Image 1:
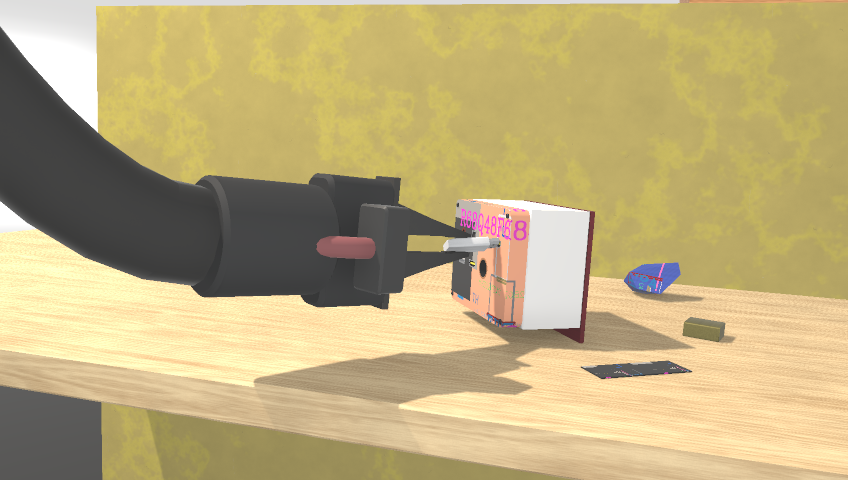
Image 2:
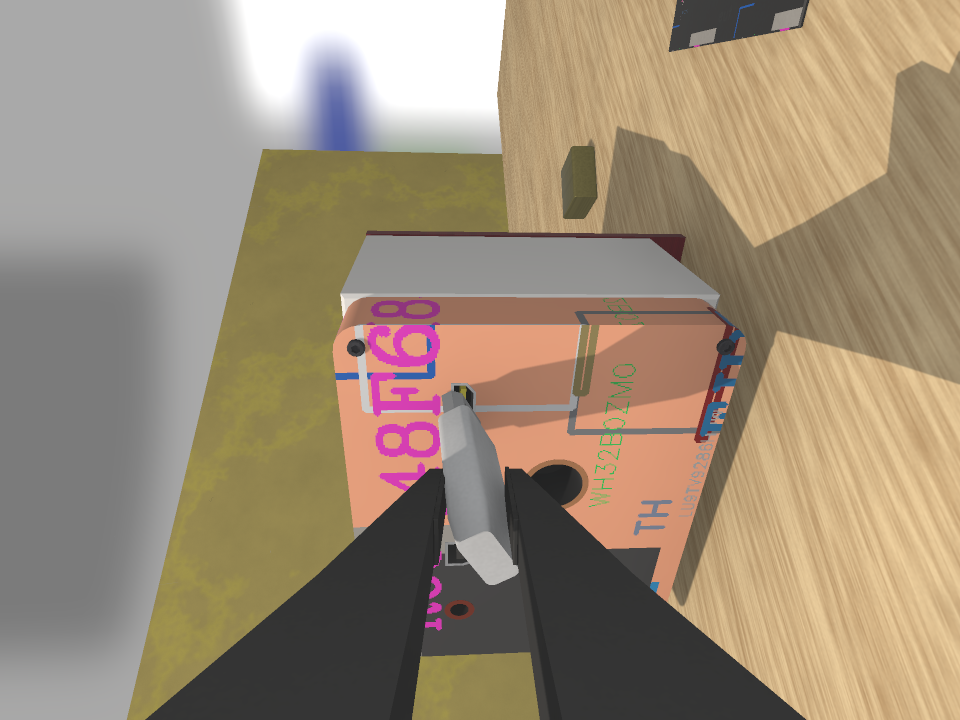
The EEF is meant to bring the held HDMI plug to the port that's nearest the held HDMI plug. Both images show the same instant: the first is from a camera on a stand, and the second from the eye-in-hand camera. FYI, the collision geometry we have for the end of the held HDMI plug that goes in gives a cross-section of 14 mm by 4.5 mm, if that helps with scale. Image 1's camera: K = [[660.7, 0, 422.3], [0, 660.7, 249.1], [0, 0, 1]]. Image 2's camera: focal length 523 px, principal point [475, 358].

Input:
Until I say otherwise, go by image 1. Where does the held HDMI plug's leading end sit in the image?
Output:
[496, 243]
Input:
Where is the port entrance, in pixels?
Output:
[497, 243]
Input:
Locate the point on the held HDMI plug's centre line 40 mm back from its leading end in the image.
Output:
[451, 245]
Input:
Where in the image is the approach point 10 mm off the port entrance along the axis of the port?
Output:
[486, 243]
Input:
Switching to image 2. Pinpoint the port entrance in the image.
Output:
[463, 409]
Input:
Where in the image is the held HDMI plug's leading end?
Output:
[463, 411]
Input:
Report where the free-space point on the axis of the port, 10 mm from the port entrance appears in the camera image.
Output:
[464, 434]
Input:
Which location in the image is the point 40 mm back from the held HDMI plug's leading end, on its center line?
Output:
[485, 537]
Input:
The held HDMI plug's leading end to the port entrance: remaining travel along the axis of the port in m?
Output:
0.0004 m
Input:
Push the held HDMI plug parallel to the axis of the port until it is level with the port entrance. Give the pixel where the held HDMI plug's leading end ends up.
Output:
[463, 410]
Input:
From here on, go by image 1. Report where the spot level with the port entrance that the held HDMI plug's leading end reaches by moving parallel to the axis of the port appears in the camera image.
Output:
[497, 243]
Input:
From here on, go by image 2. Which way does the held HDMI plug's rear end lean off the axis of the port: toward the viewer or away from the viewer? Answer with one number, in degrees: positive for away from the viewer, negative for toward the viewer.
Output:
1
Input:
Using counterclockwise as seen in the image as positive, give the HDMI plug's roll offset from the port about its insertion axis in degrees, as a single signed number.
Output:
29
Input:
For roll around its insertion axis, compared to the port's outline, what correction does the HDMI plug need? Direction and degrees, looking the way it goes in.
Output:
Clockwise 29°
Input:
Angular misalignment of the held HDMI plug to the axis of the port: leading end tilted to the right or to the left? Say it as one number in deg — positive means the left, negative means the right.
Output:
3
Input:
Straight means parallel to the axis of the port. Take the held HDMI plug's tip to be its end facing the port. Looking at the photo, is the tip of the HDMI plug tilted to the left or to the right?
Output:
To the left.
